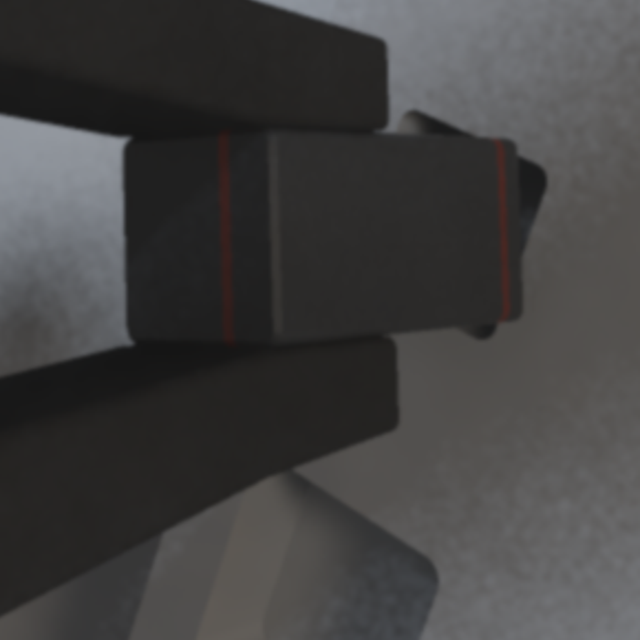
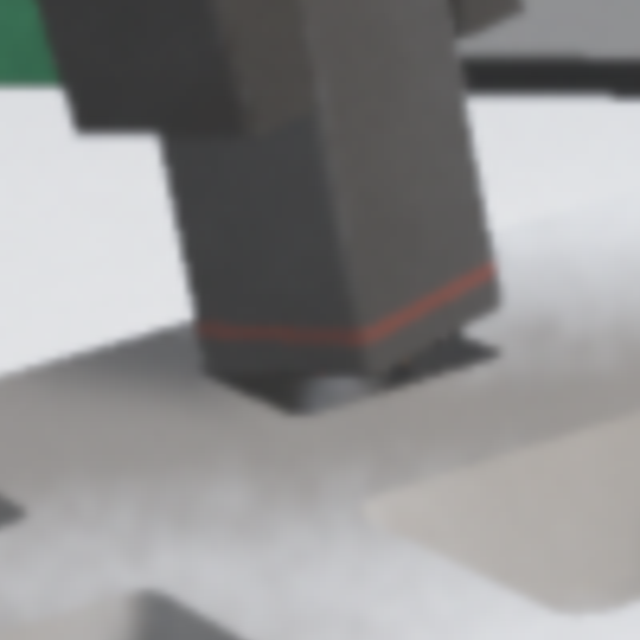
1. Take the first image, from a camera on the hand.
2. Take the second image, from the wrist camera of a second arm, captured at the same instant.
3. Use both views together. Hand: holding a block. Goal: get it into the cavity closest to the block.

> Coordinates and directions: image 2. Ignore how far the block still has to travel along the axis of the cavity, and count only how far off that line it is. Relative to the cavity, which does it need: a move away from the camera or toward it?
away
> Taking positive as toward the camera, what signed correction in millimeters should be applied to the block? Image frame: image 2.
-1.9 mm
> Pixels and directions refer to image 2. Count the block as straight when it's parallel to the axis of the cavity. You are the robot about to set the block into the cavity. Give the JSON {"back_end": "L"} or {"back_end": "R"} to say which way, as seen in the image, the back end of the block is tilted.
{"back_end": "L"}
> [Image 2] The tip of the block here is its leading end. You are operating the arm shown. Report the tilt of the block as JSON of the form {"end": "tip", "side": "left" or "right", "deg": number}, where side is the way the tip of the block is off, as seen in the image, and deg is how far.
{"end": "tip", "side": "right", "deg": 2.1}
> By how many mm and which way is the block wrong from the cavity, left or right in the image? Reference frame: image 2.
0.7 mm right
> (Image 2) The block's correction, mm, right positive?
-0.7 mm
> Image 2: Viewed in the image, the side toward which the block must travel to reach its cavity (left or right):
Left
